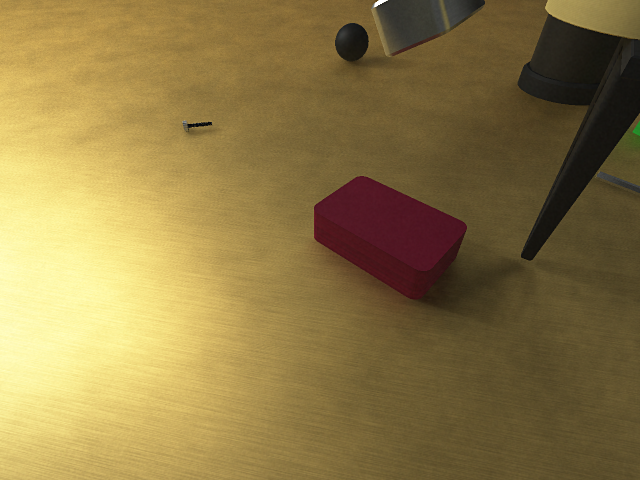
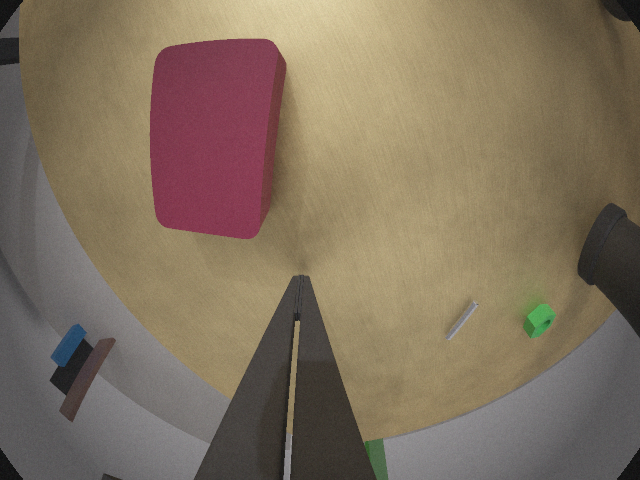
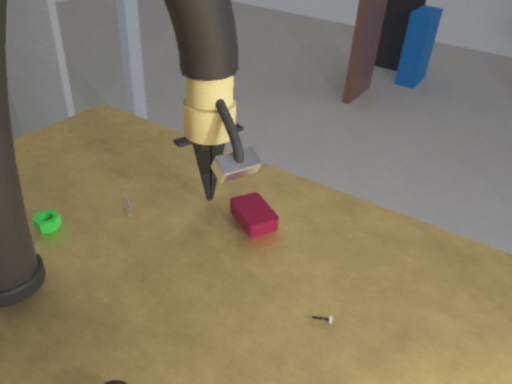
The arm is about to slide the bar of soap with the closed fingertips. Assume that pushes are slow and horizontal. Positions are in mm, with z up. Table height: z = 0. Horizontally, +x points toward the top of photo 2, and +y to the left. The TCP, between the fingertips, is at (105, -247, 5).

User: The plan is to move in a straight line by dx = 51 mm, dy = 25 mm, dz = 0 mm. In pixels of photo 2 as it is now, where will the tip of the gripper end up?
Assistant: (242, 188)

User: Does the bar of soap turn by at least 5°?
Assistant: No
